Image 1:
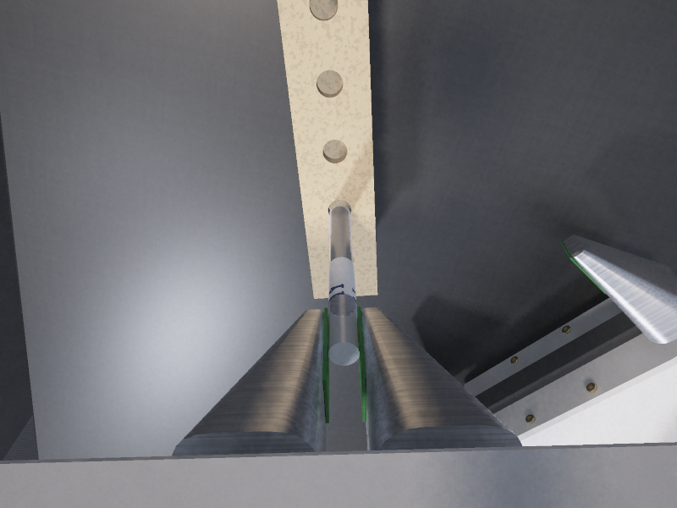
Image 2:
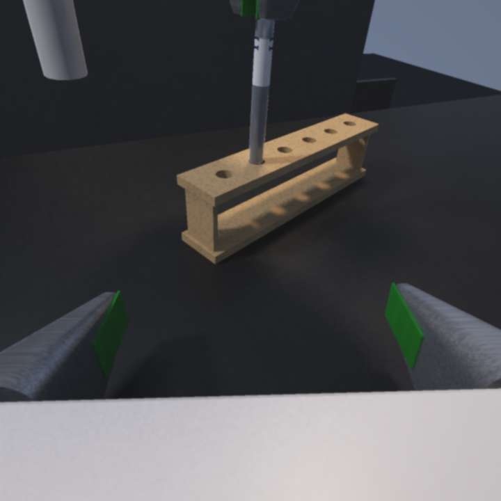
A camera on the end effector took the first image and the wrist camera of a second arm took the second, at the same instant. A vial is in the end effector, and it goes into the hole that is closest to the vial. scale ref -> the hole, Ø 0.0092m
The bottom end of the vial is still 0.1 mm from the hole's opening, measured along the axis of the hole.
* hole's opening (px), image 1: [339, 210]
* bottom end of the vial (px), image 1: [339, 212]
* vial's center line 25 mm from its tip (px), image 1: [340, 244]
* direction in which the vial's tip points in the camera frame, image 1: [-0.01, -0.53, 0.85]
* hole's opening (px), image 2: [256, 161]
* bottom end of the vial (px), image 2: [255, 161]
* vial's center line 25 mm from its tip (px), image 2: [258, 115]
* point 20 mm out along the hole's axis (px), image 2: [259, 124]
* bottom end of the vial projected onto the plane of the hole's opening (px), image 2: [255, 161]
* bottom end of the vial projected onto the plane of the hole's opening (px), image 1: [339, 212]
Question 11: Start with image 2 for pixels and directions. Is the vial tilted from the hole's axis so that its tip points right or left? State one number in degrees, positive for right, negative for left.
0.0
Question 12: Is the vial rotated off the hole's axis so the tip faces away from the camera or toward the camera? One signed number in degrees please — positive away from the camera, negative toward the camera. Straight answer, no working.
0.0
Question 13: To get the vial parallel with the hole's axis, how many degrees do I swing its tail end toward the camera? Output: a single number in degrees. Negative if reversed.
0.0
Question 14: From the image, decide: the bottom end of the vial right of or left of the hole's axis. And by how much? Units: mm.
1 mm left
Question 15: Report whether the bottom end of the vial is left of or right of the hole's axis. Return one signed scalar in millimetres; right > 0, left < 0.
-1
